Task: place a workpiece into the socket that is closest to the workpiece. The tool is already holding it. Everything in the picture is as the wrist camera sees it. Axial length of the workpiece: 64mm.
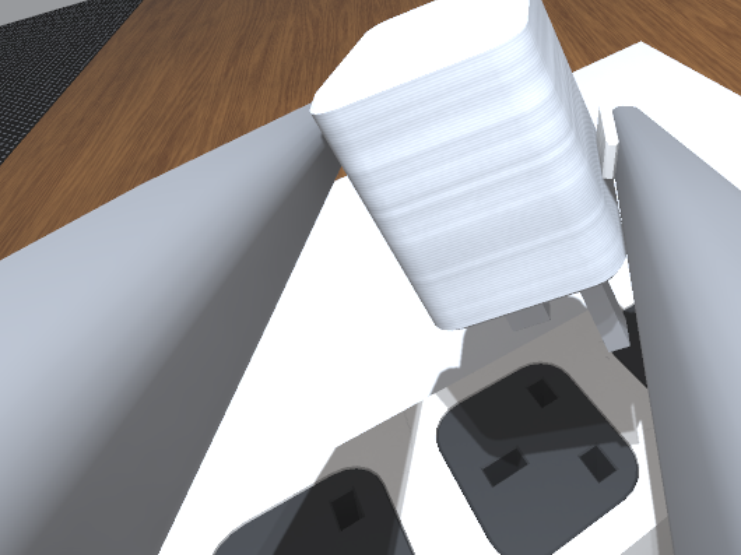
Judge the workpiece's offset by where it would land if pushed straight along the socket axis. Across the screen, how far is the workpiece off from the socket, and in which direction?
8.9 mm to the right
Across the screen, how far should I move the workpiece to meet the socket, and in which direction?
8.9 mm to the left
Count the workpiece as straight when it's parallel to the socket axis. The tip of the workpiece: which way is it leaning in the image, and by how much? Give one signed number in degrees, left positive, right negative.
-19.3°
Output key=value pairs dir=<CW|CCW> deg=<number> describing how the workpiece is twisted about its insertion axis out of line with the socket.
dir=CW deg=33.5
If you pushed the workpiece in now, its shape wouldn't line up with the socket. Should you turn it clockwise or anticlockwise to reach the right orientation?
Turn it anticlockwise.
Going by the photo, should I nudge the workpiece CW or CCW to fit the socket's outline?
Nudge it 33.5° CCW.
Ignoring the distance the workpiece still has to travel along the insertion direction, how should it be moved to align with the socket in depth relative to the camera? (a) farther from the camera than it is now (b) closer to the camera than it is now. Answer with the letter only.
a
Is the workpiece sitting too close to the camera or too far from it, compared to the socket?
Too close
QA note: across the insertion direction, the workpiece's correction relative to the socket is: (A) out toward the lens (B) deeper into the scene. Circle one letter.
B
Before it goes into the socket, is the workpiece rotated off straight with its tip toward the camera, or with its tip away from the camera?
It's rotated with its tip toward the camera.
